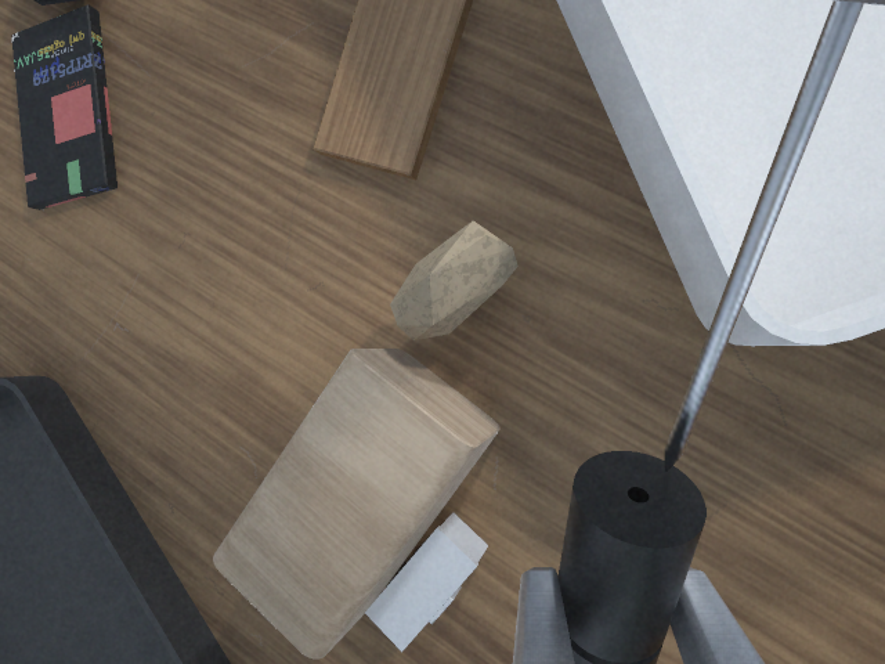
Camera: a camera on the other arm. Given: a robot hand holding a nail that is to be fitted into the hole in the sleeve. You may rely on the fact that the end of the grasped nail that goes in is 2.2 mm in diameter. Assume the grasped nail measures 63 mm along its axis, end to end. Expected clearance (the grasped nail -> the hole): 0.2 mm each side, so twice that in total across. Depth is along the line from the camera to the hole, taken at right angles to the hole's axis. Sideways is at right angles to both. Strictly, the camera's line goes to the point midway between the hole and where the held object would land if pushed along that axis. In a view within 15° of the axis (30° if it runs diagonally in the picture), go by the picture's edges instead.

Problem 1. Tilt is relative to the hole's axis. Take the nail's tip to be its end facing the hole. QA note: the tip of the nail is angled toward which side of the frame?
Left
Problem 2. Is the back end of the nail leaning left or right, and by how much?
Right, 4°
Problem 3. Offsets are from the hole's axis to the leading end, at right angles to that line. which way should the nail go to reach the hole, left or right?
left
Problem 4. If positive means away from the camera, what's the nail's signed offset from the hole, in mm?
+5.5 mm
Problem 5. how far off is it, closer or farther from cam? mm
farther, 5.5 mm
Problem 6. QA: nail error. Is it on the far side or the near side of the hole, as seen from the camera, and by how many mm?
Far side, 5.5 mm
